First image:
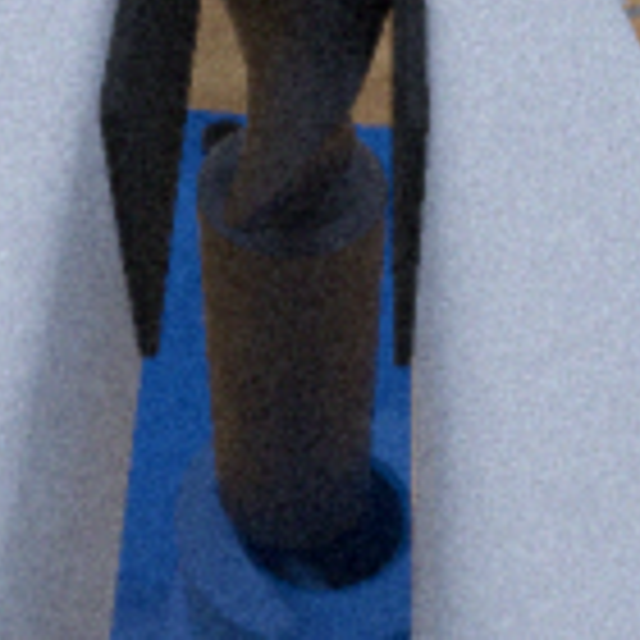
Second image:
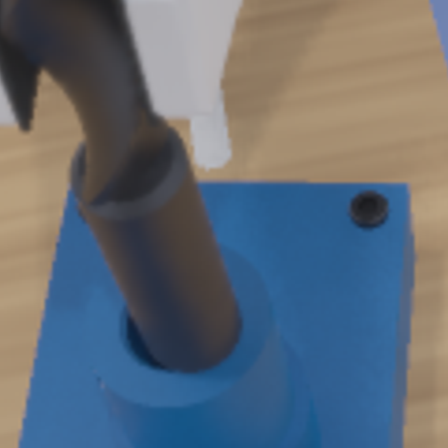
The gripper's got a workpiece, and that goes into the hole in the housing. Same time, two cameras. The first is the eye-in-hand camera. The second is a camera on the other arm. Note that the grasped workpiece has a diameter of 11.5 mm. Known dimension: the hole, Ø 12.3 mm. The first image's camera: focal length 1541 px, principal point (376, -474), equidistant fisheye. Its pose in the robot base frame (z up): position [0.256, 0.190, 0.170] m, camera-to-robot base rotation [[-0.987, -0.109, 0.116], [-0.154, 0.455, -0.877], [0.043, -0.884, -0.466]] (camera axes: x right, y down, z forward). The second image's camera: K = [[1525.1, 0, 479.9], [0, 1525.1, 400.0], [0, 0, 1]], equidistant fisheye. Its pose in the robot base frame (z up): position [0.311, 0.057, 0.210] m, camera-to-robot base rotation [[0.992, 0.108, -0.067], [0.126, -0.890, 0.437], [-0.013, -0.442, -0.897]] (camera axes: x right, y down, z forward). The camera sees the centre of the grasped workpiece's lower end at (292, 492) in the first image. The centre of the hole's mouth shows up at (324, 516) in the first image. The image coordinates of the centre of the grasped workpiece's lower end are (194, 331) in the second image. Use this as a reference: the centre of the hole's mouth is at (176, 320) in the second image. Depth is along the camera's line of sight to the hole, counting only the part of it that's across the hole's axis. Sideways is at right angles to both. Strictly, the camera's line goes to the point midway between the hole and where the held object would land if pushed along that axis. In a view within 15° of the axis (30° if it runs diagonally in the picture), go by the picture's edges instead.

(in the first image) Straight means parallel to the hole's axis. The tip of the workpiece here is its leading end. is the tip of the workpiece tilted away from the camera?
no

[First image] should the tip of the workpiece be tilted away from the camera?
yes

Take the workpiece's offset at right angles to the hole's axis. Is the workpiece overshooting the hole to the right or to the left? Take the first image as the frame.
left

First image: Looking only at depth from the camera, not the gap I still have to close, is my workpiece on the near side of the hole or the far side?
It's on the far side.

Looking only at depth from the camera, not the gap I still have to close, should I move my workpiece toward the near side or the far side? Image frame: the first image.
Toward the near side.
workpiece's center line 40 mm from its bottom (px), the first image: (292, 155)
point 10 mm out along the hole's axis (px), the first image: (326, 459)
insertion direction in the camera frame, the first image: [-0.04, 0.88, 0.47]
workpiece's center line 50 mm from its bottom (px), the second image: (98, 91)
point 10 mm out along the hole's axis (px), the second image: (159, 276)
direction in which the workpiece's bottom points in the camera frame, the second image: [0.00, 0.38, 0.93]
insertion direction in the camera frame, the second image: [0.01, 0.44, 0.90]
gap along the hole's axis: 0 mm
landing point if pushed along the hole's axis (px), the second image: (195, 333)
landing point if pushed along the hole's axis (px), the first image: (292, 495)

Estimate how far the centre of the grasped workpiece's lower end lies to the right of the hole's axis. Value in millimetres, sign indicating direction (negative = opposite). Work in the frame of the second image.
2
